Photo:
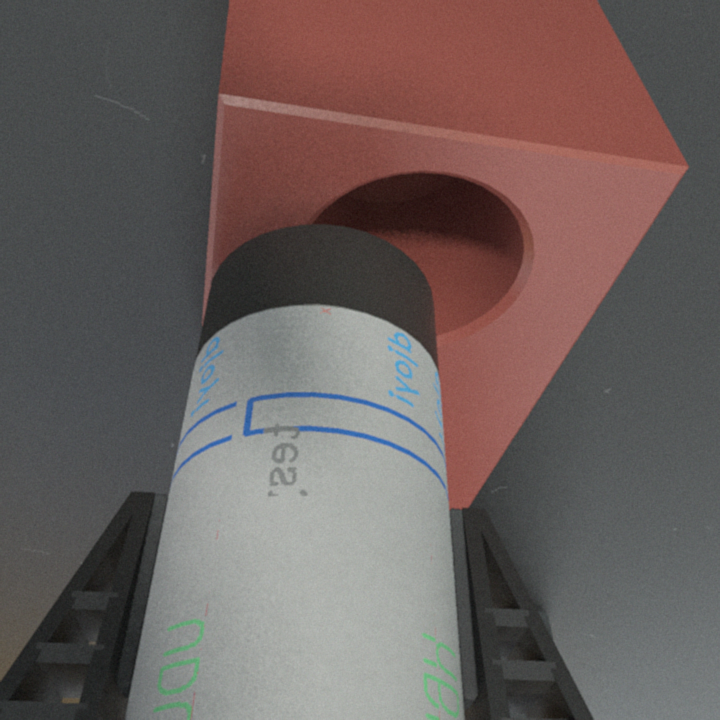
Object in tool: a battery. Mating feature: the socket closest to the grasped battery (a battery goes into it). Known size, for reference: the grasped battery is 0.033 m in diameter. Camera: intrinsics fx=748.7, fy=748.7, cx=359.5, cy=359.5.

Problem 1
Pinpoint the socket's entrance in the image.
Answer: [411, 272]

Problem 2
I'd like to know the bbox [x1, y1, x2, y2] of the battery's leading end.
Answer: [209, 222, 433, 378]

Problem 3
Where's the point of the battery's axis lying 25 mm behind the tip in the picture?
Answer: [313, 452]

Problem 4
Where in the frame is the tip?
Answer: [321, 309]

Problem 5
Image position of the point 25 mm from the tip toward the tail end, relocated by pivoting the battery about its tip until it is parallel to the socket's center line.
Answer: [326, 453]

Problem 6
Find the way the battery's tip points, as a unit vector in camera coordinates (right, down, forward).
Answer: [0.01, -0.77, 0.64]

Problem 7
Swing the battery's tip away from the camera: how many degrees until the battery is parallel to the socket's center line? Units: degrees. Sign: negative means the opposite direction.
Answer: -1

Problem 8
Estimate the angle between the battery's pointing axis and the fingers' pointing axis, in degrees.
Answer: 0

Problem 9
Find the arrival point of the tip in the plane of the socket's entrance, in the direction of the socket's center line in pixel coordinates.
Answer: [321, 284]

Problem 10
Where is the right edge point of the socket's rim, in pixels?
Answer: [525, 262]

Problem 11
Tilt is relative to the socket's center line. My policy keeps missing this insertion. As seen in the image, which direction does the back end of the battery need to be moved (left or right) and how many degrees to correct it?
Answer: Right, 4 degrees

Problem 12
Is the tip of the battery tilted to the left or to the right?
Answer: The tip is tilted to the right.

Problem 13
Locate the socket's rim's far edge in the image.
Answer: [413, 345]

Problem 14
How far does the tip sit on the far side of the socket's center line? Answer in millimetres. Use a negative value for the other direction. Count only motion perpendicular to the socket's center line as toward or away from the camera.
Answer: +0.8

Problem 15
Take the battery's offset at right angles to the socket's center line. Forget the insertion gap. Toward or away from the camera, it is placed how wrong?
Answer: Too far away from the camera

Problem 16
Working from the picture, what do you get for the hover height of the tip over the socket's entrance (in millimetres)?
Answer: 5.3

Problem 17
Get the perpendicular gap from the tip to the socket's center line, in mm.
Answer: 13.9
